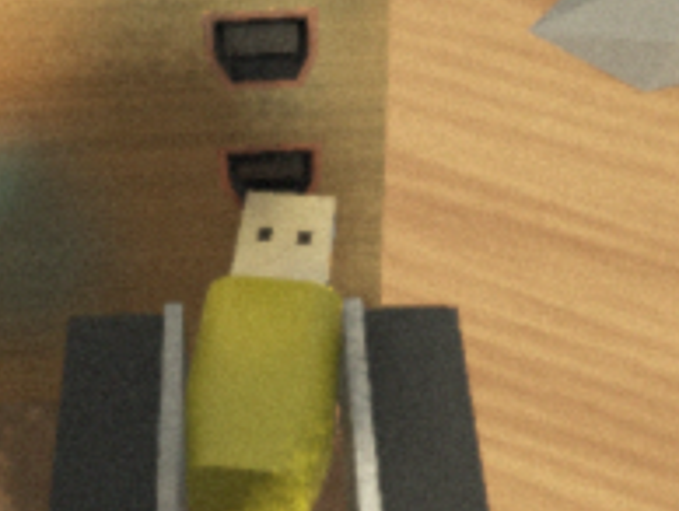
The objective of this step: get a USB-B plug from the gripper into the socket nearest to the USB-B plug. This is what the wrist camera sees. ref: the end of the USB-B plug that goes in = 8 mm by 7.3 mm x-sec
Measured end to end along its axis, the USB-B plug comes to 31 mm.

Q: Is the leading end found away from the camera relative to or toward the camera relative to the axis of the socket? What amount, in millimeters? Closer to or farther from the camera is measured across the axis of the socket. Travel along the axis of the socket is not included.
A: toward, 2.7 mm
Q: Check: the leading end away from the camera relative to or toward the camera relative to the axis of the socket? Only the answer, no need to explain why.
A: toward
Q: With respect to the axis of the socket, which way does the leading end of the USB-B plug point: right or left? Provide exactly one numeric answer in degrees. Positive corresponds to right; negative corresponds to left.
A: 8
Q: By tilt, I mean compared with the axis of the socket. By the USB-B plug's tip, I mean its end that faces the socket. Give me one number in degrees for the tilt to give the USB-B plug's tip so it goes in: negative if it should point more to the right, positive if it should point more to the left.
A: +8°
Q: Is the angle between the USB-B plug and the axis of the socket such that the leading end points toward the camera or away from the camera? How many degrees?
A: away, 8°
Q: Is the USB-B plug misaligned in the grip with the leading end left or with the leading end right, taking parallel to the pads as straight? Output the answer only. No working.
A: right
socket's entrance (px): (270, 176)
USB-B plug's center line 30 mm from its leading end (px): (247, 494)
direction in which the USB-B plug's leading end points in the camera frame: [0.13, -0.65, 0.75]
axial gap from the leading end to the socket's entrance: 8.1 mm
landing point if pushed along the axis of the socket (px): (288, 158)
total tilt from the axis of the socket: 11°
